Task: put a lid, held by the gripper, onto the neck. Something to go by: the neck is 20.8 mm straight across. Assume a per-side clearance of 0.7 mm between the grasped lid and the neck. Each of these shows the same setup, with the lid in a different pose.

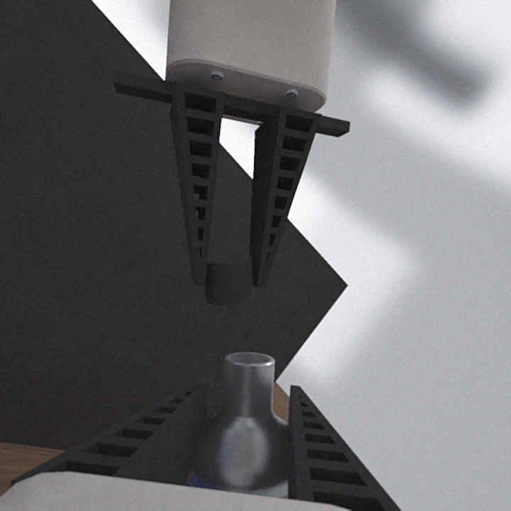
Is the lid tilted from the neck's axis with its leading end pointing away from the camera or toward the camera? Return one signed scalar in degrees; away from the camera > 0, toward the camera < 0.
12

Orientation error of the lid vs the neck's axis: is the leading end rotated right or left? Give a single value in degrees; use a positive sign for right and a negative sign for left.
7

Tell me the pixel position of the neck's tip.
[249, 358]

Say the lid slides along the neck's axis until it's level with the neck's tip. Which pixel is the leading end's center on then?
[227, 341]

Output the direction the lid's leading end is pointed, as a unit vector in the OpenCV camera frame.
[0.06, 0.99, 0.16]

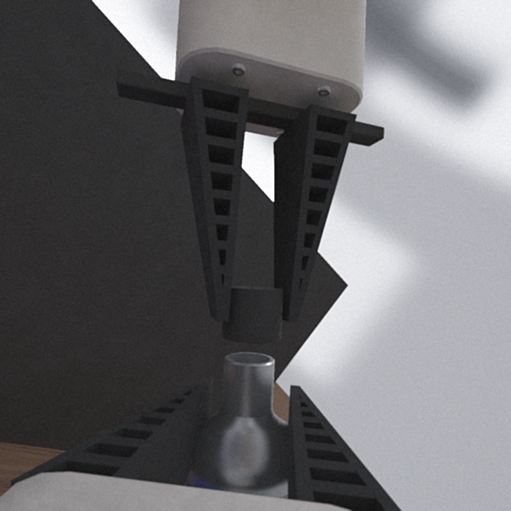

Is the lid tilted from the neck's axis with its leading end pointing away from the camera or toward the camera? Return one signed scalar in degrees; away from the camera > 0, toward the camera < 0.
0

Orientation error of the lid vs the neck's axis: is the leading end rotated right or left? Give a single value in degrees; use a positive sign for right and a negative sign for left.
0

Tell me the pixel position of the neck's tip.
[249, 358]

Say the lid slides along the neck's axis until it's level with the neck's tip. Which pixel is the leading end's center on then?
[250, 358]

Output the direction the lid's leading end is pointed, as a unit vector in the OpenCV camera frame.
[-0.05, 1.00, -0.06]

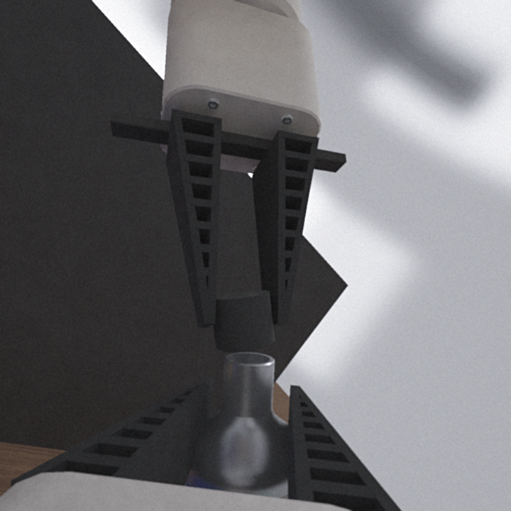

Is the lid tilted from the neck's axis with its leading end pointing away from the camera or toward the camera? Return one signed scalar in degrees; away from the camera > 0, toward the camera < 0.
3

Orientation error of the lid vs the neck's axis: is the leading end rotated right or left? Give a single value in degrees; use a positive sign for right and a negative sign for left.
9

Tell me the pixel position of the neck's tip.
[249, 358]

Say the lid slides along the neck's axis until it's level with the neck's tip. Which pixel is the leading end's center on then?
[244, 357]

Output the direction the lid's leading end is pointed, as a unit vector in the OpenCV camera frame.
[0.11, 0.99, -0.01]

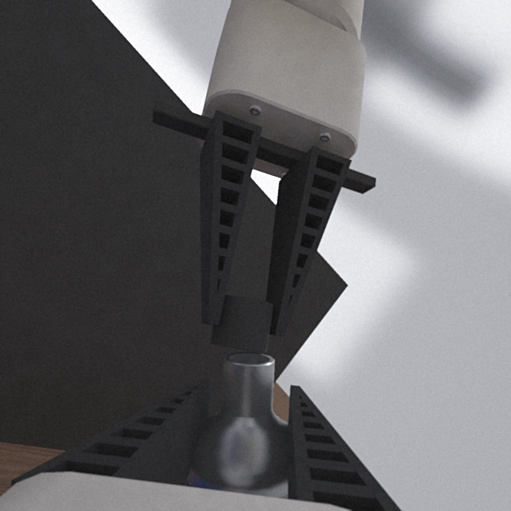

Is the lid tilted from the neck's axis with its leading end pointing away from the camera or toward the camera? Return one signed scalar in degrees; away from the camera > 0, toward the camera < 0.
-11

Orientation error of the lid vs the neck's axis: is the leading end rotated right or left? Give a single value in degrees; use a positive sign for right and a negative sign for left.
-7

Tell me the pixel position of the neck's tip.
[249, 358]

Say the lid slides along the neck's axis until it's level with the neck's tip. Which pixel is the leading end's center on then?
[237, 354]

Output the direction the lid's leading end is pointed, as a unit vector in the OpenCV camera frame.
[-0.16, 0.95, -0.25]

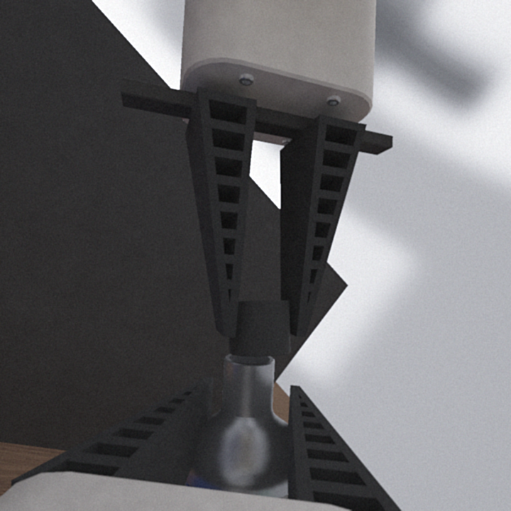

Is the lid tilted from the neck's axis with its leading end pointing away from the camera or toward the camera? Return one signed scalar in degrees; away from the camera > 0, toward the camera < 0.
-6

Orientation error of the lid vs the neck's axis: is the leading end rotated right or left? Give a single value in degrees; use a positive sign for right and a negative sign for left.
4

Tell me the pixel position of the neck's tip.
[249, 358]

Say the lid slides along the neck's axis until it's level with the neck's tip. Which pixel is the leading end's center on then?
[259, 360]

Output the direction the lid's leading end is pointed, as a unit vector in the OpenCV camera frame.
[0.02, 0.99, -0.16]

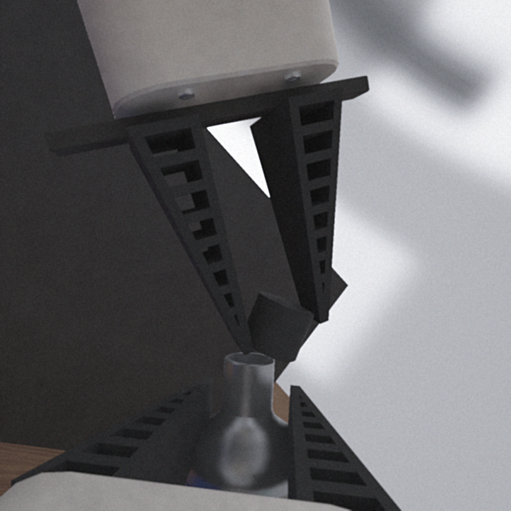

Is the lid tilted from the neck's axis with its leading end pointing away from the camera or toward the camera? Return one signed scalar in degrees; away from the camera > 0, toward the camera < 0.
4

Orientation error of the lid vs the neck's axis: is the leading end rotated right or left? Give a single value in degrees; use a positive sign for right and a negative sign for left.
-19

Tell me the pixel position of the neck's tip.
[249, 358]

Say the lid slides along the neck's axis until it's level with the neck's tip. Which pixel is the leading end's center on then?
[267, 357]

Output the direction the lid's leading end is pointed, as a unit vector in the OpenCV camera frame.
[-0.37, 0.93, 0.01]

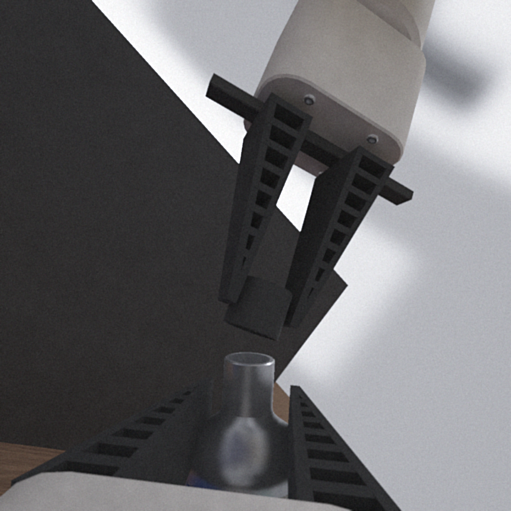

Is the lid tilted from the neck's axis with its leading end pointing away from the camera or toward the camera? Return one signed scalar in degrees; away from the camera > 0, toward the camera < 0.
-13

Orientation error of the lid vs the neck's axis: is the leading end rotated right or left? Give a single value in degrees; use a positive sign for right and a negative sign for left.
-17

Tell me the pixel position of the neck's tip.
[249, 358]

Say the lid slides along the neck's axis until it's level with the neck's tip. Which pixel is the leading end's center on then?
[248, 356]

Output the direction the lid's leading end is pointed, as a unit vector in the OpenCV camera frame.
[-0.34, 0.90, -0.27]
